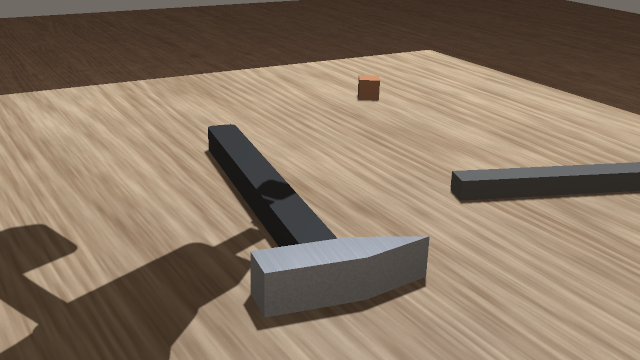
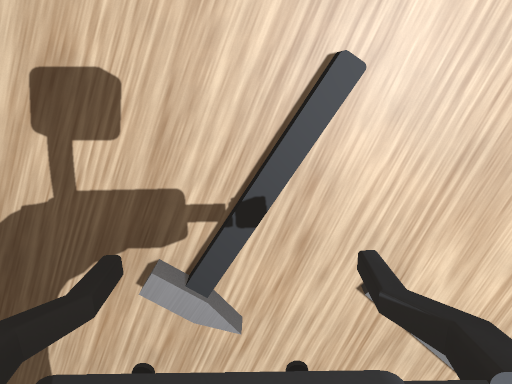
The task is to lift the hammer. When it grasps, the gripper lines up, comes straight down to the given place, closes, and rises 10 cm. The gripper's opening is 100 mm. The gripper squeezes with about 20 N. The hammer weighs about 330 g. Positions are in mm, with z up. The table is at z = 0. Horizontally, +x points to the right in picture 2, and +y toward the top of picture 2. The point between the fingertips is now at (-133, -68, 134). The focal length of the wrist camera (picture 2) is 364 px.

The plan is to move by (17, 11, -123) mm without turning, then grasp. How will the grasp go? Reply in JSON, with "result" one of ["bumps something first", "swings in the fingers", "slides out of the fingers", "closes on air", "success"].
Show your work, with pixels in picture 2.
Open fingertips: (203, 168) and (339, 164)
Their height above the table: 11 mm
Way in: clear.
The fingers overlap it by 6 mm from their tips.
Width at the pads: 28 mm
Once gripped, the pads press on it about 25° from head-on.
Weight: about 330 g
Center of mass: (197, 282), 119 mm horizontally from the middle of where it's gripped
That's more twist than the pads can resist.
Answer: {"result": "swings in the fingers"}
